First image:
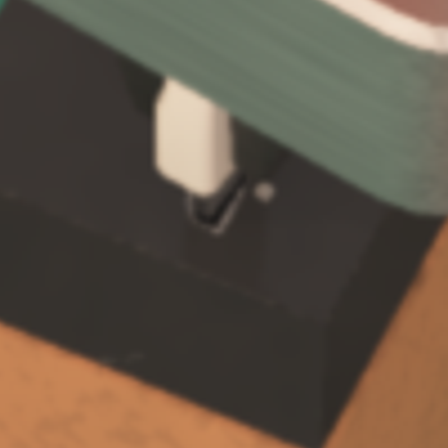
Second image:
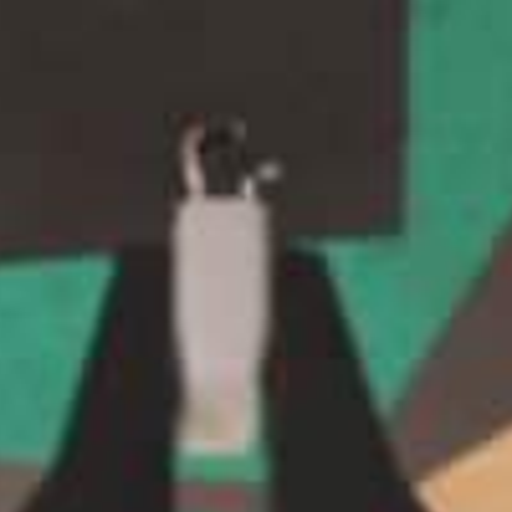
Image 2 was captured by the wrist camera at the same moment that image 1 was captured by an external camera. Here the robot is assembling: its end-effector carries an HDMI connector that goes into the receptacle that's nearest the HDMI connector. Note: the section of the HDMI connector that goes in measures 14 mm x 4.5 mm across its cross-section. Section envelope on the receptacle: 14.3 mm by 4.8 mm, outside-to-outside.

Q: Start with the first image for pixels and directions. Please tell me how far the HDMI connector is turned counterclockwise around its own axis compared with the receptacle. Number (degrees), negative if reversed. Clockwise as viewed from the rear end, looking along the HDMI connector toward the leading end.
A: -8

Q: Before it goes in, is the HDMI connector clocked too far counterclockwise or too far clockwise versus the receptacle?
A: clockwise

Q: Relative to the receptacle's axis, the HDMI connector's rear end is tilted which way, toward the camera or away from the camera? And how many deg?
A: 0°
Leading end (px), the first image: (225, 169)
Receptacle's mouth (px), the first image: (225, 177)
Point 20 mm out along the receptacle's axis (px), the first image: (227, 86)
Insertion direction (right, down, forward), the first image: [-0.02, 0.54, 0.84]
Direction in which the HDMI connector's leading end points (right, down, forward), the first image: [0.00, 0.54, 0.84]
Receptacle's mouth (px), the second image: (218, 173)
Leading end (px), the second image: (218, 183)
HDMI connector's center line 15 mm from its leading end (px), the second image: (218, 305)
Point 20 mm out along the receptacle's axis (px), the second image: (221, 334)
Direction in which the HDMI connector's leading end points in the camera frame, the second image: [0.00, -0.86, 0.51]
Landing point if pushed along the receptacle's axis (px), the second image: (218, 172)
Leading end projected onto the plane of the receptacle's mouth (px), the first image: (225, 176)
